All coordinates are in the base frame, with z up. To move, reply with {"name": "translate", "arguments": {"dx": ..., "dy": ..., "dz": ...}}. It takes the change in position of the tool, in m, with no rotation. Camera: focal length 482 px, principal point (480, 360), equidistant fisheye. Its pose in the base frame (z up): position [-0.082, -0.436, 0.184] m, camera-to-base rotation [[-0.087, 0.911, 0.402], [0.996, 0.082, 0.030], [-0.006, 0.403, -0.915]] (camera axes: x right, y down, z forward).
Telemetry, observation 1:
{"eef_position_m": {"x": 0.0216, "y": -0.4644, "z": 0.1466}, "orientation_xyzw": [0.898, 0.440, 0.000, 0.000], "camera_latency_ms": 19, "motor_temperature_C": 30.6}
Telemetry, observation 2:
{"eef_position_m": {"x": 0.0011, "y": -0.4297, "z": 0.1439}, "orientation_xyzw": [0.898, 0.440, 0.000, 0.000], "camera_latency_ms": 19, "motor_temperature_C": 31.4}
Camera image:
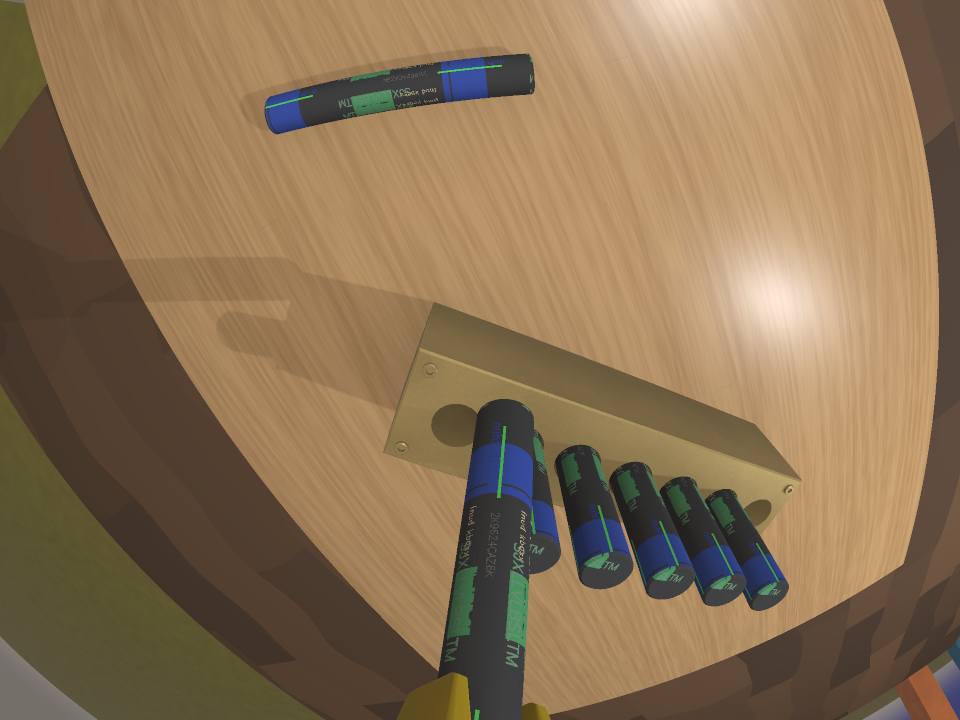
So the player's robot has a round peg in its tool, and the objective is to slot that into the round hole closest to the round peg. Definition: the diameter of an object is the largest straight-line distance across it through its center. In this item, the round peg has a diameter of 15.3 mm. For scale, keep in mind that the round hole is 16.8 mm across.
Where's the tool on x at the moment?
0.0011 m
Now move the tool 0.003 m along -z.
{"name": "translate", "arguments": {"dx": 0.0000, "dy": 0.0000, "dz": -0.0030}}
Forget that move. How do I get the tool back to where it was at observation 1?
{"name": "translate", "arguments": {"dx": 0.0205, "dy": -0.0347, "dz": 0.0027}}
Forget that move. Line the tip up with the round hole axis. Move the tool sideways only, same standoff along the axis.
{"name": "translate", "arguments": {"dx": 0.0186, "dy": -0.0131, "dz": 0.0000}}
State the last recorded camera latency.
19 ms
